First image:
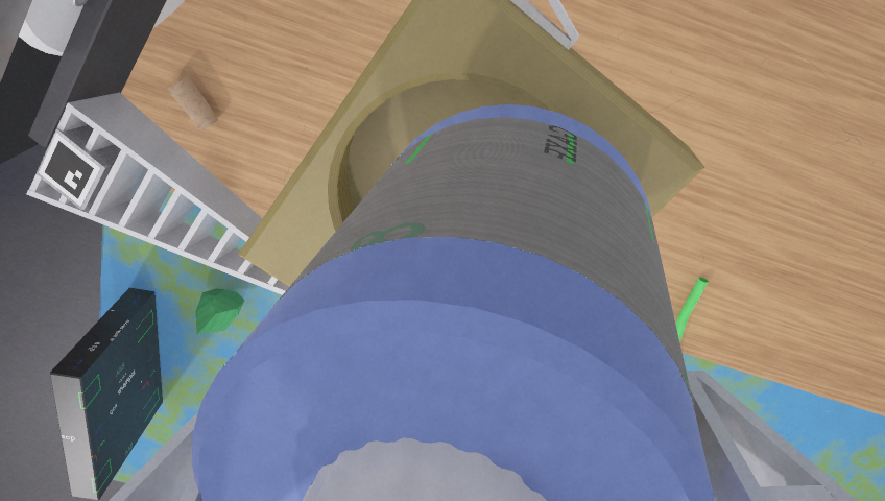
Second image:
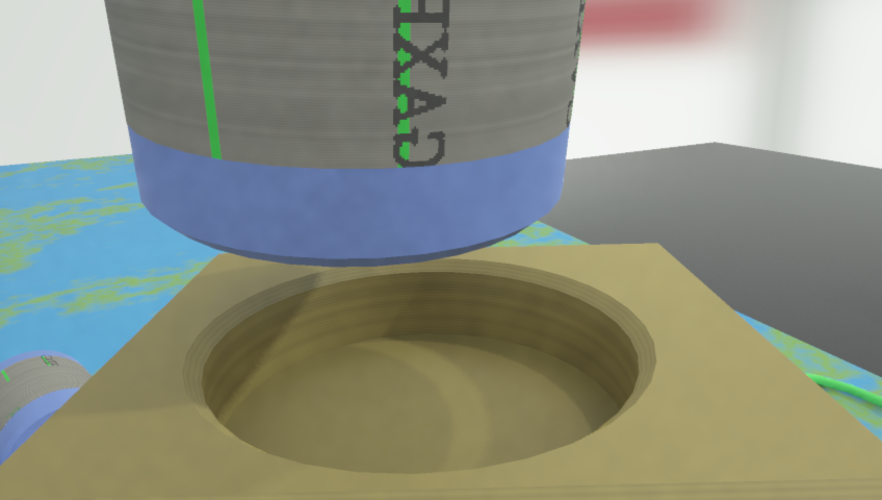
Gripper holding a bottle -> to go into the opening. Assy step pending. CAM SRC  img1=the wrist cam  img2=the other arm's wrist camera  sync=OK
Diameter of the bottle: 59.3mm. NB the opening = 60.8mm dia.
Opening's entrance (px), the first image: (456,204)
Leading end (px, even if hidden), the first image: (509,237)
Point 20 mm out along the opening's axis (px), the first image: (452,242)
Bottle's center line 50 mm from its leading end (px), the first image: (474,378)
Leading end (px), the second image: (359,182)
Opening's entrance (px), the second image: (421,330)
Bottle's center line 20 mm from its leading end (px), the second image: (356,42)
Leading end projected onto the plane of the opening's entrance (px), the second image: (367,307)
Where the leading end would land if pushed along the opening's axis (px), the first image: (507,199)
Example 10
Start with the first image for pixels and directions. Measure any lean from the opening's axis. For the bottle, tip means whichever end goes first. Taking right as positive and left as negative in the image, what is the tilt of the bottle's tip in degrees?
8°
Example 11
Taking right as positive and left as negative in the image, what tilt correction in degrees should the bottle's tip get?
-8°
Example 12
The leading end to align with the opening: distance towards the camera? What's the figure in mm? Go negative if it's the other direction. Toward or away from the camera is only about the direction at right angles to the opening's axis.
-1.5
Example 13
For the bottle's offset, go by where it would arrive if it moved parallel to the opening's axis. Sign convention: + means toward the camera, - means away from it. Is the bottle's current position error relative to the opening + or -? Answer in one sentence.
The error is +.
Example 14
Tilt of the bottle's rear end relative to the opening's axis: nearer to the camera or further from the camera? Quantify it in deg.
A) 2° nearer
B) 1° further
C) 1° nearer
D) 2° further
A
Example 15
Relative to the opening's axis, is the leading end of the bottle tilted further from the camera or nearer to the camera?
Further
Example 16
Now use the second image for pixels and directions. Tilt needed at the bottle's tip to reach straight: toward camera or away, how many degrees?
Toward, 8°
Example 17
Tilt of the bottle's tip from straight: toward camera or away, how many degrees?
Away, 8°
